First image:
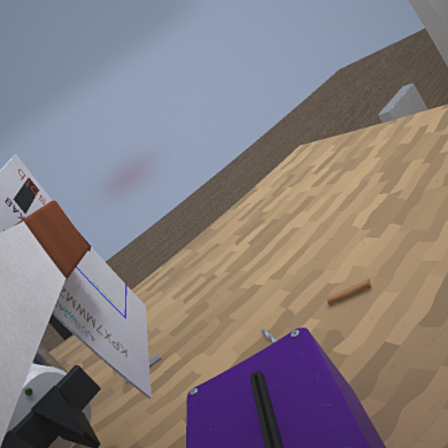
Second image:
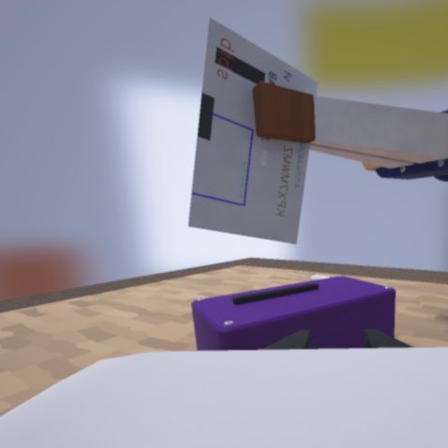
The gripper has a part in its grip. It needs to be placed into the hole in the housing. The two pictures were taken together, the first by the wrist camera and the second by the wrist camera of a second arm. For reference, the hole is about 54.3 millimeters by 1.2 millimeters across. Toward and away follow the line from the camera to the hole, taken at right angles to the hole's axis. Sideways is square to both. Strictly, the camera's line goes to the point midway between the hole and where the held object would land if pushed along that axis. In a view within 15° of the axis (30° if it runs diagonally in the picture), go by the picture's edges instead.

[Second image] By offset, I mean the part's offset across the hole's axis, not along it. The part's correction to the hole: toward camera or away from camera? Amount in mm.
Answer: Away from camera, 34.7 mm.

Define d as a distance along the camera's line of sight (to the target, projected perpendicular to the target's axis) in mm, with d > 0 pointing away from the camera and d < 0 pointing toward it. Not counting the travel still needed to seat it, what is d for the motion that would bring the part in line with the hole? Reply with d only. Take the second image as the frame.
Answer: 34.7

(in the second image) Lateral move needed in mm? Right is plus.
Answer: 14.4 mm

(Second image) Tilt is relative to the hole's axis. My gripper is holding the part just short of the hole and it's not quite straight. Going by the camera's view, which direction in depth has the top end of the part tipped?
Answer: Away from the camera

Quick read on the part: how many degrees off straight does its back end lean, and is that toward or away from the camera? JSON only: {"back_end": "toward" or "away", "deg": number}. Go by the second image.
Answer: {"back_end": "away", "deg": 5.7}

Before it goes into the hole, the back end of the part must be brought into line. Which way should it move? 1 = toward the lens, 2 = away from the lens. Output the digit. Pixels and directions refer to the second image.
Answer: 1

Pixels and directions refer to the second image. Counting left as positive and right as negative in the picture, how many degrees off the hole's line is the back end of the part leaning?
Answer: -10.6°

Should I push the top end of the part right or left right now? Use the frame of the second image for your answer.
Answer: Left

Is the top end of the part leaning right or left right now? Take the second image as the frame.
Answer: Right
